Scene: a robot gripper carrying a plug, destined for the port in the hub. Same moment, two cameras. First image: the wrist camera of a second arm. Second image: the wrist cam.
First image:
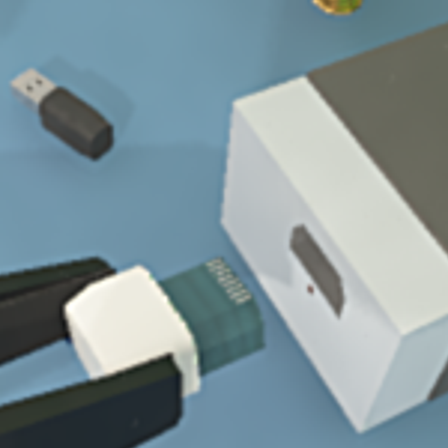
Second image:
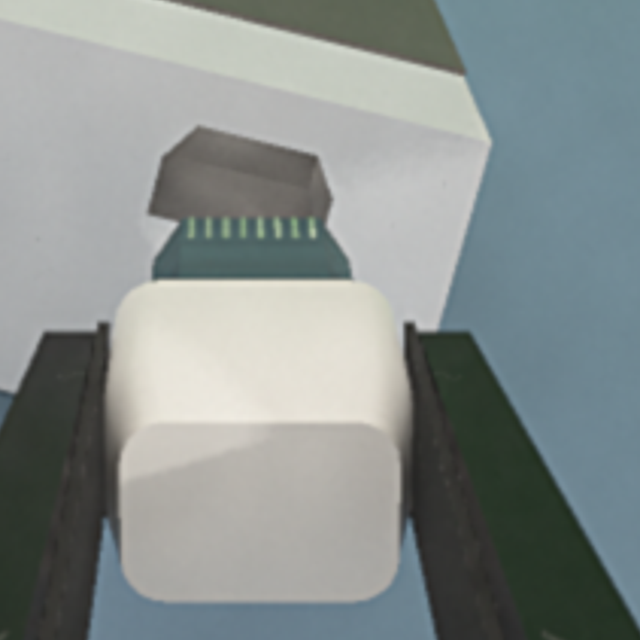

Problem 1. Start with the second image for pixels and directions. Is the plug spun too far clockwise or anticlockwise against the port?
anticlockwise
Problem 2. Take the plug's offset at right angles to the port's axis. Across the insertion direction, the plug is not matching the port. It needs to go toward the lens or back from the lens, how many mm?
Back from the lens, 1.2 mm.
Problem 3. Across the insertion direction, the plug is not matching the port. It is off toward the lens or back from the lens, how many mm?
Toward the lens, 1.2 mm.
